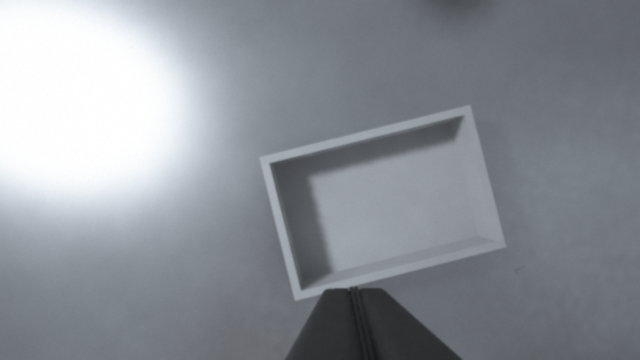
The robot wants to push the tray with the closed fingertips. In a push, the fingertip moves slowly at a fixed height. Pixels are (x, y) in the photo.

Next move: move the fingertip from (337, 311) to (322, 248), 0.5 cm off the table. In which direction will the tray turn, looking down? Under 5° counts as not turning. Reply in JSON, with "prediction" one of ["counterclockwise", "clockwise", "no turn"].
{"prediction": "clockwise"}
